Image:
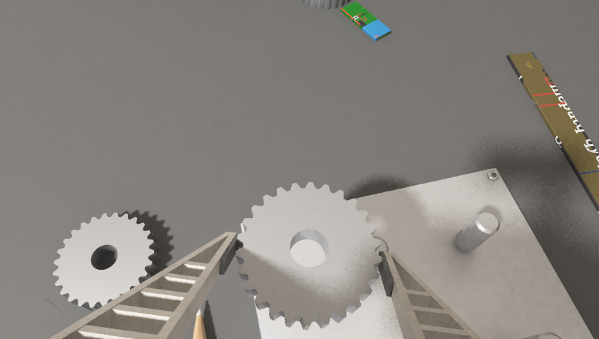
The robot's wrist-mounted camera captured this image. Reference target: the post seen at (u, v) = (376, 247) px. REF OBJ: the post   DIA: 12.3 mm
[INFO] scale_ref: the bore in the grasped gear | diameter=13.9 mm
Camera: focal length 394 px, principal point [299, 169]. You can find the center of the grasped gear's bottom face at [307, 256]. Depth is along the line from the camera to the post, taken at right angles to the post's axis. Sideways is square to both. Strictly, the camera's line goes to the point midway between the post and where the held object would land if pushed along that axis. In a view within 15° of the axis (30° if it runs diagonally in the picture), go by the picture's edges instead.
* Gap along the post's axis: 34.0 mm
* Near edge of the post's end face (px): [373, 256]
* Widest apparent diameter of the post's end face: 21 px
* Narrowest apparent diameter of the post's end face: 18 px
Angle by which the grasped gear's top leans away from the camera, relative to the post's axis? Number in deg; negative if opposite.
-1.5
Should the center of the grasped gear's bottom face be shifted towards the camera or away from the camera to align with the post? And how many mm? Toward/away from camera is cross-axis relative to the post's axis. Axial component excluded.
Away, 27.7 mm
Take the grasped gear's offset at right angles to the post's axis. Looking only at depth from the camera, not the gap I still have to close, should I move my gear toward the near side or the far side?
Toward the far side.
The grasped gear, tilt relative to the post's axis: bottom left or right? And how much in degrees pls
Left, 2.1 deg
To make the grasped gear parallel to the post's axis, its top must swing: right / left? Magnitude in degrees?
Left, 2.1 deg
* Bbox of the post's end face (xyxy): [366, 238, 386, 257]
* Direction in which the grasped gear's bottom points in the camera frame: [-0.04, 0.47, 0.88]
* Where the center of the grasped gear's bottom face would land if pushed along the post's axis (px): [304, 280]
